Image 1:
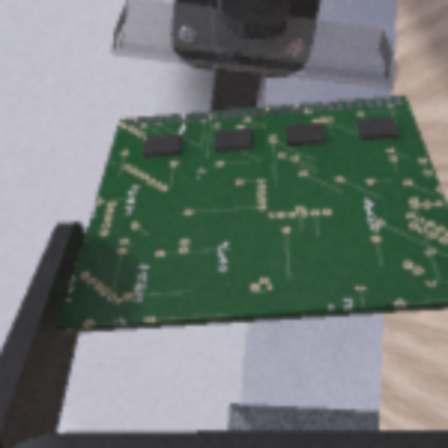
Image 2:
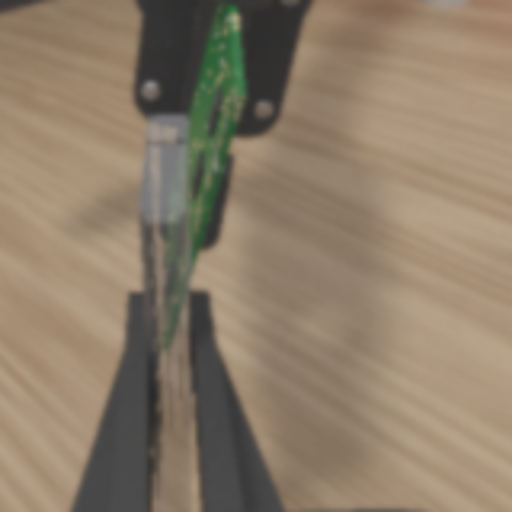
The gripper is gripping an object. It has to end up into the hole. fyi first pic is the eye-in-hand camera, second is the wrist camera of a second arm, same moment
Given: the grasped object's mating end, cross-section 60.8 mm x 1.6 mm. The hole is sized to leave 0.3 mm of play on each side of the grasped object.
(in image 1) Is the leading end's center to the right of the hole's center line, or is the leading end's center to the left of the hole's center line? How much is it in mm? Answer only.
right, 0.9 mm
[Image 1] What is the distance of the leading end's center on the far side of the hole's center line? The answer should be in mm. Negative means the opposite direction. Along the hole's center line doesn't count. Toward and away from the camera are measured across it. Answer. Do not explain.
+4.3
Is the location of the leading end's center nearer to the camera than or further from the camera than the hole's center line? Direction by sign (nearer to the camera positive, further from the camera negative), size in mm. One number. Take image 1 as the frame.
-4.3
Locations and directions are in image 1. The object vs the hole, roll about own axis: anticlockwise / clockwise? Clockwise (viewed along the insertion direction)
anticlockwise
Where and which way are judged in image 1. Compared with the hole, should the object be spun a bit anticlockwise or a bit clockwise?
clockwise
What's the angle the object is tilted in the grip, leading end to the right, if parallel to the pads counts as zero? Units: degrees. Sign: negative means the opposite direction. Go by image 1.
-1
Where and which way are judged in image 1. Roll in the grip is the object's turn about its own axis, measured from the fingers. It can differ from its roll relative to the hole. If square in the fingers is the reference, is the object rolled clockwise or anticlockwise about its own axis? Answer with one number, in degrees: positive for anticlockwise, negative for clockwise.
+4
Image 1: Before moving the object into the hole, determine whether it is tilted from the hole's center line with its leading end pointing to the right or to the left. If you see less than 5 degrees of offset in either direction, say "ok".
ok
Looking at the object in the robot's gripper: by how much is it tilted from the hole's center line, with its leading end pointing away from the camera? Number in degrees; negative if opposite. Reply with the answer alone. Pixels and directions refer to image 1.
0
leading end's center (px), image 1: [261, 109]
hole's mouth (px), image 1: [256, 62]
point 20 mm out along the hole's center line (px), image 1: [257, 106]
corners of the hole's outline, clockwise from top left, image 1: [122, 42], [388, 74], [386, 83], [121, 50]
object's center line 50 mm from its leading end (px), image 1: [266, 274]
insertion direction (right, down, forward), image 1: [0.01, -0.51, 0.86]
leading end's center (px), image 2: [198, 242]
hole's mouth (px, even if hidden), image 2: [173, 286]
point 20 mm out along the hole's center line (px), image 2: [176, 214]
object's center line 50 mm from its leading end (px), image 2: [199, 108]
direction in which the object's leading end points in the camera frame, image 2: [-0.04, 0.56, -0.83]
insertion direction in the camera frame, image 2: [-0.03, 0.56, -0.83]
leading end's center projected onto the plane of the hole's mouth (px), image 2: [198, 293]
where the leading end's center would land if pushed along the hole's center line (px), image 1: [260, 79]
